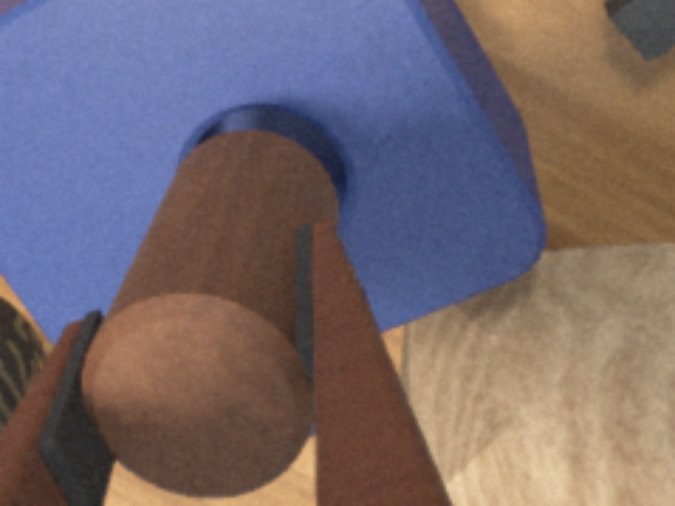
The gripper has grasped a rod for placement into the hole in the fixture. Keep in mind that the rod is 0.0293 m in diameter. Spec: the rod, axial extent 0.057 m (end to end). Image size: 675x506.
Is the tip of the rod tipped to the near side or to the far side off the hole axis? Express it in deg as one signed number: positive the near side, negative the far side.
-5
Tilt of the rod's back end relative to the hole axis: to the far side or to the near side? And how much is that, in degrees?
Near side, 5 degrees
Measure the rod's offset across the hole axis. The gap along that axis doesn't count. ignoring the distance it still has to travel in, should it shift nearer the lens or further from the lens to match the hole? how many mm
further from the lens, 6.0 mm
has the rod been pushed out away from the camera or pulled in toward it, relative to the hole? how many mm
pulled in toward the camera, 6.0 mm
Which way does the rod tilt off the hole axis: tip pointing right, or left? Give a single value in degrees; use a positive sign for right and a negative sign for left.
+1
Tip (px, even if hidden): [254, 205]
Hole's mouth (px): [265, 186]
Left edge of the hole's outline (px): [187, 166]
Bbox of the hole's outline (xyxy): [186, 113, 346, 256]
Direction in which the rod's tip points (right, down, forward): [0.15, -0.27, 0.95]
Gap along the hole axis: 17.2 mm
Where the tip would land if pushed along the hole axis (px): [266, 157]
